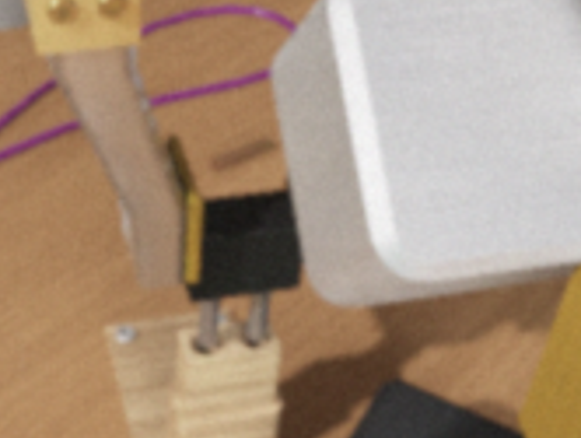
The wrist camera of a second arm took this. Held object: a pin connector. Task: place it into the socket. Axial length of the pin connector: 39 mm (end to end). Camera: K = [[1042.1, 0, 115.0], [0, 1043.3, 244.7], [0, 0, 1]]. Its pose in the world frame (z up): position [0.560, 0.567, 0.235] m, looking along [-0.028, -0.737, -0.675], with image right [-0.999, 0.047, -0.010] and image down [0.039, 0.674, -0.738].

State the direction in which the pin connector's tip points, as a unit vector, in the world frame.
[0.00, 0.00, -1.00]
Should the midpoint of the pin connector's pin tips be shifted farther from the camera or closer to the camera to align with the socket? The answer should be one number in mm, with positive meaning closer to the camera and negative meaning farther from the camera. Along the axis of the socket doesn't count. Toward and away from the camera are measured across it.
-1.7
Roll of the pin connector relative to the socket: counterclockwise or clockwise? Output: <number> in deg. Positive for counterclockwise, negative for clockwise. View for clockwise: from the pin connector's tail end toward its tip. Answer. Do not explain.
-0.9
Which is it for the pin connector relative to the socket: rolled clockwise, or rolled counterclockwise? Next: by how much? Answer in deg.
0.9 degrees clockwise
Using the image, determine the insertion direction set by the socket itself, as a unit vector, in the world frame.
[0.00, 0.00, -1.00]
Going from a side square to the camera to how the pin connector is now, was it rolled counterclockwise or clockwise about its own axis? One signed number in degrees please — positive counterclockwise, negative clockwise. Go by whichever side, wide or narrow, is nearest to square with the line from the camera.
+18.6
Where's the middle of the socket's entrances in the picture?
[229, 338]
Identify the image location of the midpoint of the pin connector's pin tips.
[231, 337]
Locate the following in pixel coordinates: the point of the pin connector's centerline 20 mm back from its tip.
[237, 277]
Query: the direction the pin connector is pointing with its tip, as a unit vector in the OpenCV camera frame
[0.01, 0.74, 0.68]
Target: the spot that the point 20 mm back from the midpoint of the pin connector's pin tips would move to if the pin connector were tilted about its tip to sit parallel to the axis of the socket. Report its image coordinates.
[237, 277]
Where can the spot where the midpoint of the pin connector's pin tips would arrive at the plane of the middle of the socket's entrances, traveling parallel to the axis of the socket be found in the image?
[231, 344]
